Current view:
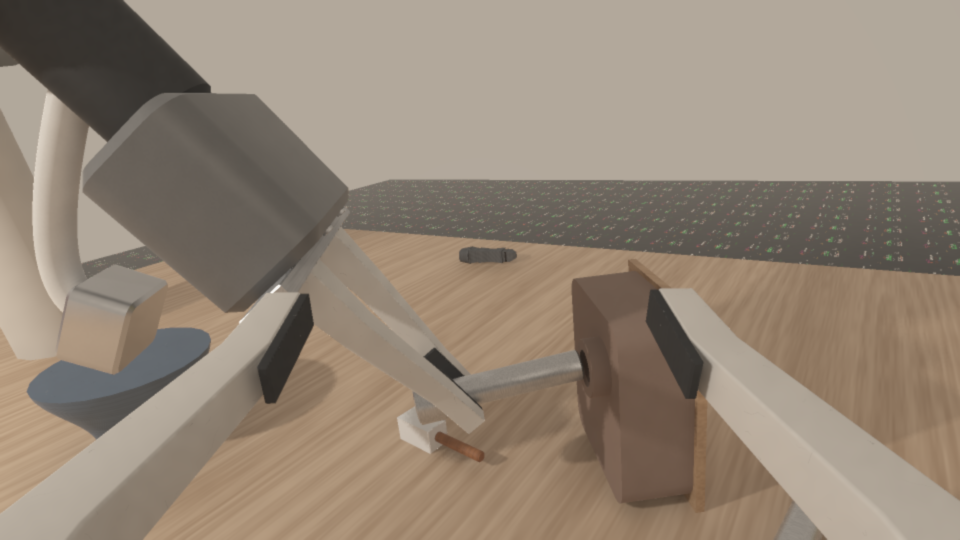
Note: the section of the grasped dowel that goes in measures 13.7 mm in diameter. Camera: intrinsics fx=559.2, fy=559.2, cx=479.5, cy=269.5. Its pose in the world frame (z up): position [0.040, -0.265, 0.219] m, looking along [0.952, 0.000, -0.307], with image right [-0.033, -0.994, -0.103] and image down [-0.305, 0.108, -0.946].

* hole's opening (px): (584, 368)
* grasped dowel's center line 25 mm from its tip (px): (526, 377)
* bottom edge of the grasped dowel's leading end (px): (583, 377)
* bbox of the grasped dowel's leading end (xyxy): [576, 351, 584, 376]
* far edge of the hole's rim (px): (581, 368)
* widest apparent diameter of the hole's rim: 32 px
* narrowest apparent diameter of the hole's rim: 7 px
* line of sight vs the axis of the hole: 78 deg
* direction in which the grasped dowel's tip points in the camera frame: [0.97, -0.23, 0.02]
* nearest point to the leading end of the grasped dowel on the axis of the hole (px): (583, 368)
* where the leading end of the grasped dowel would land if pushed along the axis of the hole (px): (582, 363)

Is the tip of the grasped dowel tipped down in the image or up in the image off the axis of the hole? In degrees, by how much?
up, 6 deg

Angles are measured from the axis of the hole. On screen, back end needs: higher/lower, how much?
Higher, 6°

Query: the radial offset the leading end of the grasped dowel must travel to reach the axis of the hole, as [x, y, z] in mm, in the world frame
[-4.6, -0.2, 0.2]

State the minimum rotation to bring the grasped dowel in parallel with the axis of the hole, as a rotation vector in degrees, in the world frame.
[6, 0, 0]

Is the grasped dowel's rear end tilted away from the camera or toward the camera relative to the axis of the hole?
away

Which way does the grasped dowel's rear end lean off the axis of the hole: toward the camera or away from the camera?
away

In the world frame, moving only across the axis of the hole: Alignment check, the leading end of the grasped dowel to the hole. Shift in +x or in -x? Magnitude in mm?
-x, 4.6 mm
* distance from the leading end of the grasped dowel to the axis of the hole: 4.6 mm
